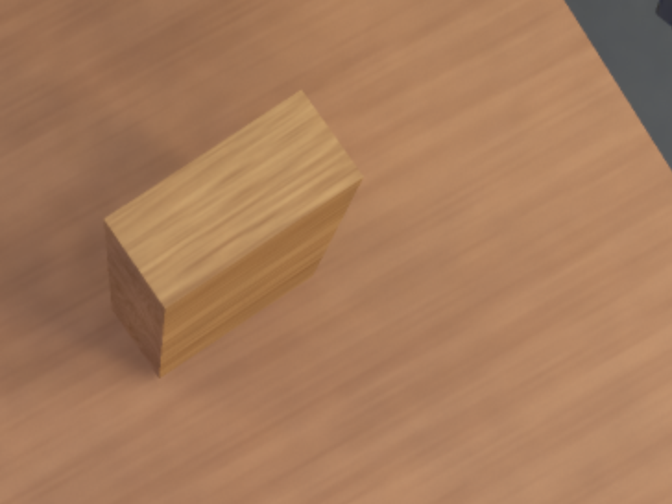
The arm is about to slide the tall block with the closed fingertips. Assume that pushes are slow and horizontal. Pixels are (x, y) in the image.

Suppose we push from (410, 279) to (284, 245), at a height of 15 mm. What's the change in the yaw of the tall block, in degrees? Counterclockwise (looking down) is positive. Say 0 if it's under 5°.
15

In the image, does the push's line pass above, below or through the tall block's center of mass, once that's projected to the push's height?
Above it

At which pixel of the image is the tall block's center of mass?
(221, 251)

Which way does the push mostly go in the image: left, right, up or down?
left
